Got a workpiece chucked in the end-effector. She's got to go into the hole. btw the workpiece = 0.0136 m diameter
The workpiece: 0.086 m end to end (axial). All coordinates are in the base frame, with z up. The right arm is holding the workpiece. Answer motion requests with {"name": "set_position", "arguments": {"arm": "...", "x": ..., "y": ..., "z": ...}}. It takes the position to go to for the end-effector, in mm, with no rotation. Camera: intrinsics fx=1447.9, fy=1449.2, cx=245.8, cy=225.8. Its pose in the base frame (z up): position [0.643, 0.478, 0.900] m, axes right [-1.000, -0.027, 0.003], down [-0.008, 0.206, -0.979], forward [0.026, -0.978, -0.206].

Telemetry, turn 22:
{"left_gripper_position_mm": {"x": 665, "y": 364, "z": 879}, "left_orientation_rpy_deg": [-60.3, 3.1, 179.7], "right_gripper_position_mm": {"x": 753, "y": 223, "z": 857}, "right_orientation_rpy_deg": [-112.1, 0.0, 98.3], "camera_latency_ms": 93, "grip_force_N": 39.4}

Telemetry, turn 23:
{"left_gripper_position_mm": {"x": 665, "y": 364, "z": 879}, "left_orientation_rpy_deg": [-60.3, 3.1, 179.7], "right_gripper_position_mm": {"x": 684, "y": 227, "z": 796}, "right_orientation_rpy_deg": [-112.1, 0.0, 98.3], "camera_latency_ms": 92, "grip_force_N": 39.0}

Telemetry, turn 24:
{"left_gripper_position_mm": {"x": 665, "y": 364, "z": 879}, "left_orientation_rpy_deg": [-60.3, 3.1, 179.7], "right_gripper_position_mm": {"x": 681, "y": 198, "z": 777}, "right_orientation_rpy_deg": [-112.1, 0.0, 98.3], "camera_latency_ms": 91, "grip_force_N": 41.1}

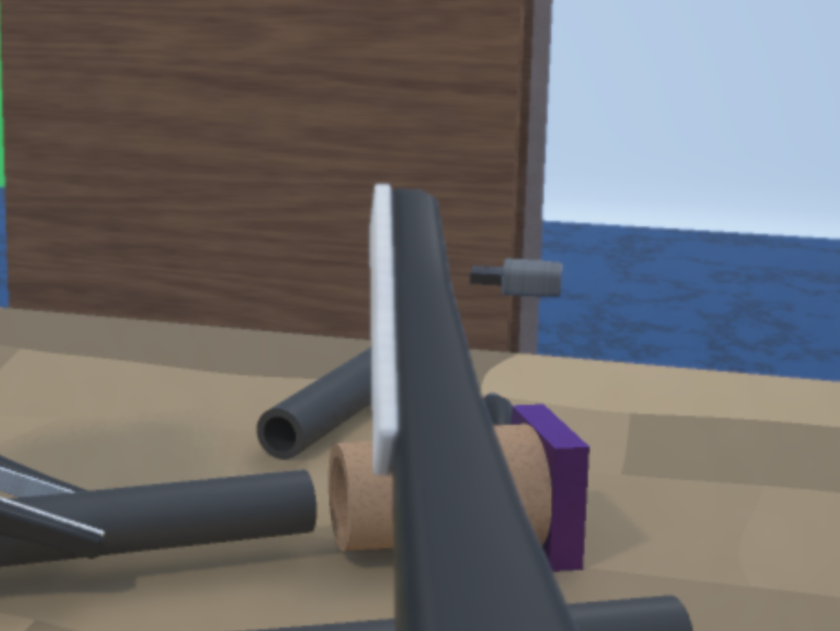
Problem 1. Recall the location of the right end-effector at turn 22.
{"x": 753, "y": 223, "z": 857}
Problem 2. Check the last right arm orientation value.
[-112.1, 0.0, 98.3]
